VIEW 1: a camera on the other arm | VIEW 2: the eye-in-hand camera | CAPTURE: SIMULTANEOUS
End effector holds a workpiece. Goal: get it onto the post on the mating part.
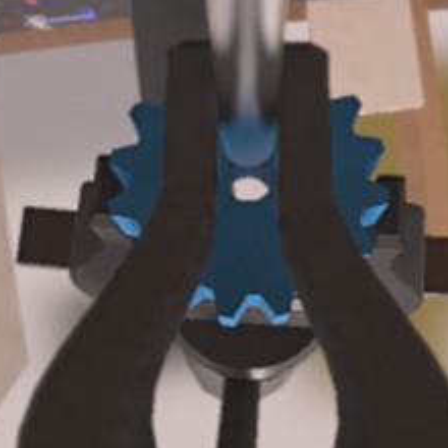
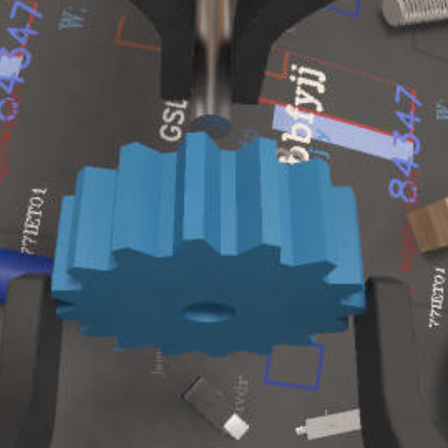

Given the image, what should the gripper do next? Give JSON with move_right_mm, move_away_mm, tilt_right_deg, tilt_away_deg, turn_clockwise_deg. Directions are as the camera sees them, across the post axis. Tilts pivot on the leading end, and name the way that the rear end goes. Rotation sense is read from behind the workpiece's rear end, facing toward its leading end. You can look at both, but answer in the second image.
{"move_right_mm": 0.0, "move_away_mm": -0.4, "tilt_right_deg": 0, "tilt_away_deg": 0, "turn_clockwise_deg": 0}
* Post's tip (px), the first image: (248, 141)
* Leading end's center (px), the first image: (248, 176)
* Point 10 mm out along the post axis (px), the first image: (248, 162)
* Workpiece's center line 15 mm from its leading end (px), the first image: (248, 199)
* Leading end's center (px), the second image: (209, 222)
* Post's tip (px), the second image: (210, 127)
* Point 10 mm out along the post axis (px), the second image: (210, 174)
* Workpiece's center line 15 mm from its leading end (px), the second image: (208, 311)
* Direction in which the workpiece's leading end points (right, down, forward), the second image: [0.01, -0.95, 0.30]
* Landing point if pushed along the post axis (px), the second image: (210, 128)
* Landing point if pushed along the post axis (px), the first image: (248, 139)
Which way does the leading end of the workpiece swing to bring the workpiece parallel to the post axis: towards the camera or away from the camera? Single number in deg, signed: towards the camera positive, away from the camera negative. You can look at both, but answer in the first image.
0.0
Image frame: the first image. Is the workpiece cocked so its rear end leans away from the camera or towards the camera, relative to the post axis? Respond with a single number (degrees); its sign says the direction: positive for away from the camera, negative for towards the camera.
0.0
